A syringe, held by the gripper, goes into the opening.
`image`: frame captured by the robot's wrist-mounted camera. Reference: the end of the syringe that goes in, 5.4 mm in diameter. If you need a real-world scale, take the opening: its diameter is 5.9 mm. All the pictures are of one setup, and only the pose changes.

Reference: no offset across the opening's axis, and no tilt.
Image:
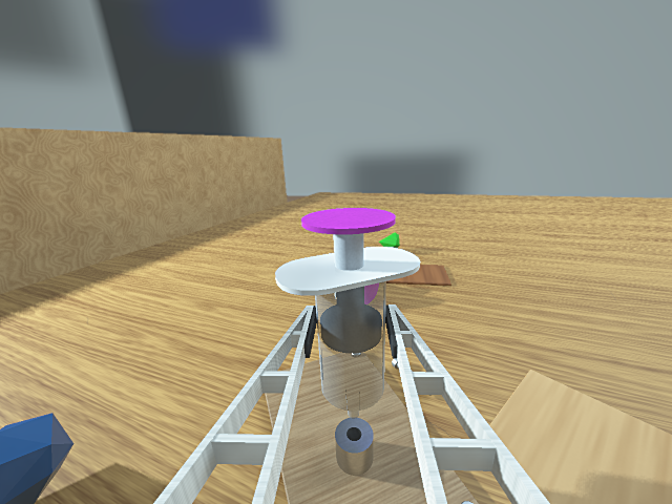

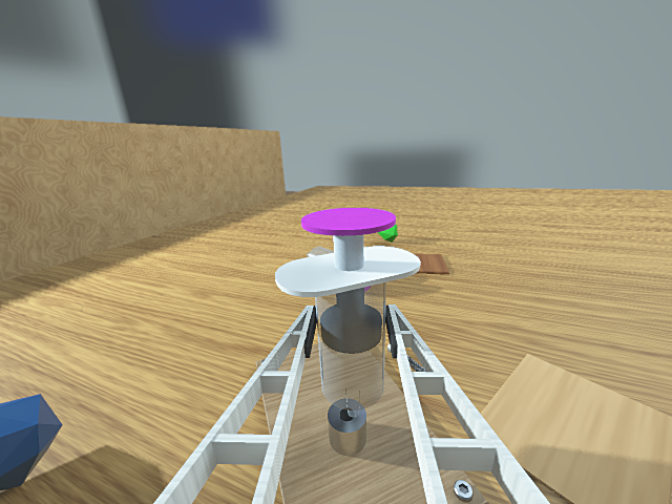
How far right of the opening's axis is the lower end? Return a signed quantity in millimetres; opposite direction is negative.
2.5
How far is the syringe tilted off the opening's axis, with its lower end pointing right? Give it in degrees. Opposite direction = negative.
0
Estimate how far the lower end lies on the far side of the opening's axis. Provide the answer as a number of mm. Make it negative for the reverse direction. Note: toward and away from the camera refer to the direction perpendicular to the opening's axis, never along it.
-0.5
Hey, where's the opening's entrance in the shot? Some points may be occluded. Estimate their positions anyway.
(346, 414)

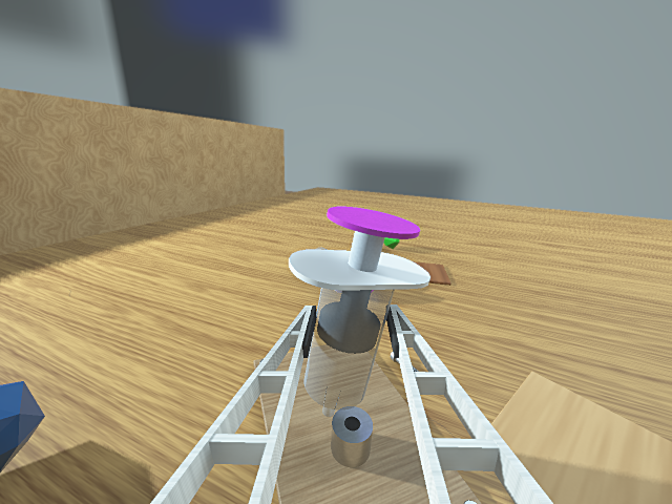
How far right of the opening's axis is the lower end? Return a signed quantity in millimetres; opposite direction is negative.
-9.2
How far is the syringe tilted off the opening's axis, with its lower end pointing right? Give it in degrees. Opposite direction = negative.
-8
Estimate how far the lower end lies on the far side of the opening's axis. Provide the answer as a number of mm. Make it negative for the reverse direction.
3.6
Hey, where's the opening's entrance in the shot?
(352, 423)

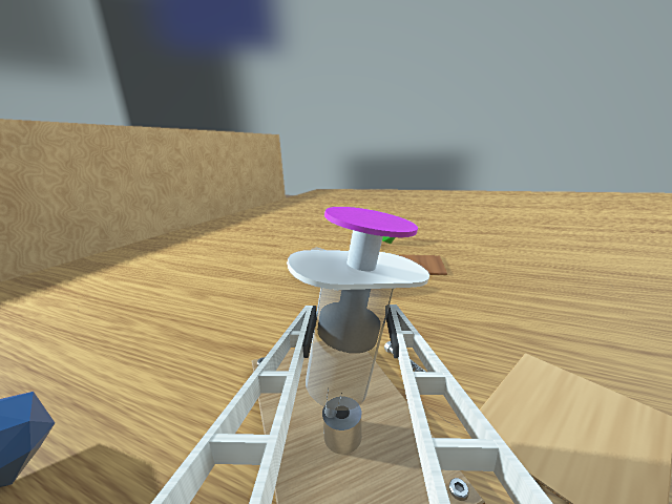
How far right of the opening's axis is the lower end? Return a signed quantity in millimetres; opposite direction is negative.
-4.3
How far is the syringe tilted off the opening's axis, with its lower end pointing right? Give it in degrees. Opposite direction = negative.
-12
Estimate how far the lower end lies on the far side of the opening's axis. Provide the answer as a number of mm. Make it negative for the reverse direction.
-0.7
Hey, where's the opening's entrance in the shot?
(341, 412)

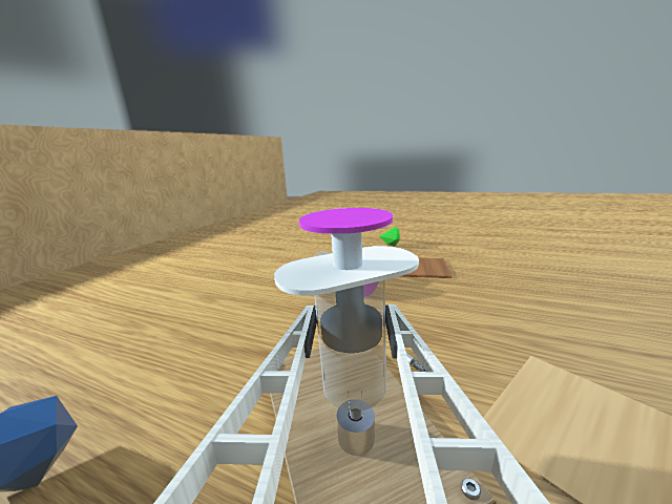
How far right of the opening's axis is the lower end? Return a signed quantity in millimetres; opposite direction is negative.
0.2
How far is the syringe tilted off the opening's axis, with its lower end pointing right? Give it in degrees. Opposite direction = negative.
1
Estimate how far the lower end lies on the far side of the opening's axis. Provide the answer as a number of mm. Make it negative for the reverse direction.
-3.6
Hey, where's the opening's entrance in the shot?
(355, 414)

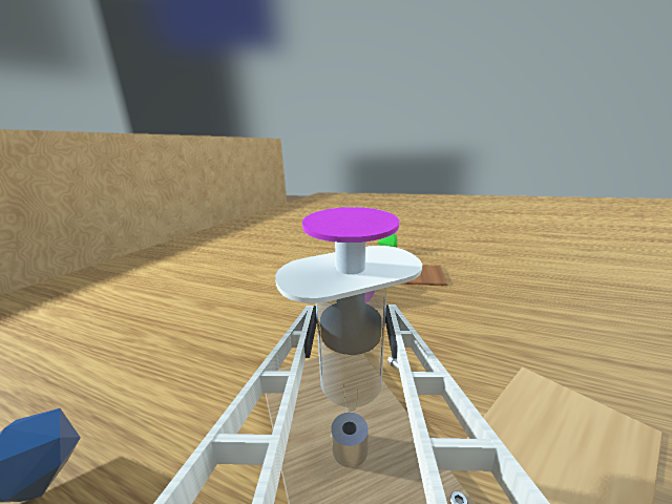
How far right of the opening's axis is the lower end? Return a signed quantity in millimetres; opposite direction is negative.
0.9
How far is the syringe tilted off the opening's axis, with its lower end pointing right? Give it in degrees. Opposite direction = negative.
-1
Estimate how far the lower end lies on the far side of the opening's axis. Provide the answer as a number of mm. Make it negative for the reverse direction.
-0.9
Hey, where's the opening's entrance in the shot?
(349, 428)

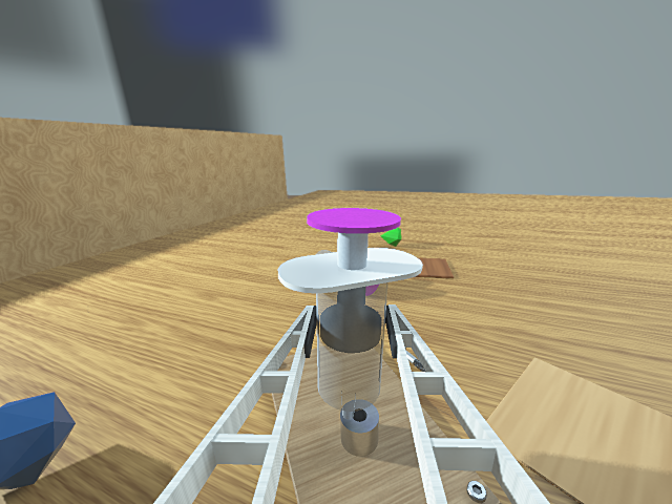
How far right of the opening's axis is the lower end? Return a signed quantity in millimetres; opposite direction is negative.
-4.3
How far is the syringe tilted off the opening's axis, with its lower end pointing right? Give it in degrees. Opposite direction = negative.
-2
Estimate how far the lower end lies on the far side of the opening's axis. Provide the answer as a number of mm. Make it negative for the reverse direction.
-2.2
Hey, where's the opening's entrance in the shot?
(359, 415)

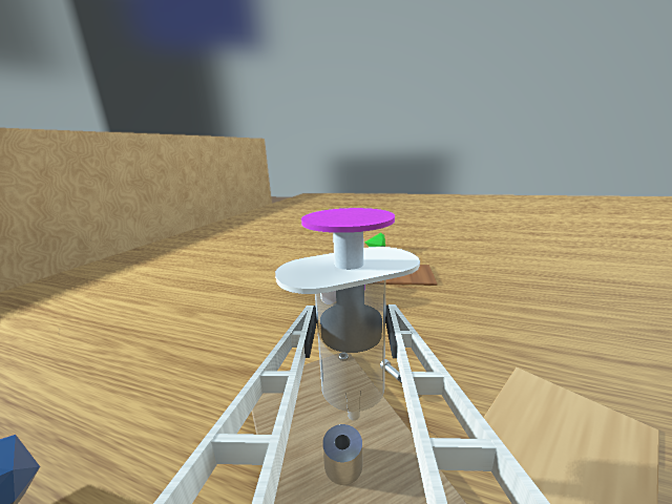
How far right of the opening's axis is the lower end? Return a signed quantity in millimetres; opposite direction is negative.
4.6
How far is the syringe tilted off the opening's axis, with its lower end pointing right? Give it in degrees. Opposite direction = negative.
0
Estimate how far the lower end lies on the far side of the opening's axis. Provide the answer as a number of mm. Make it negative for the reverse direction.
2.7
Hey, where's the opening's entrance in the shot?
(342, 442)
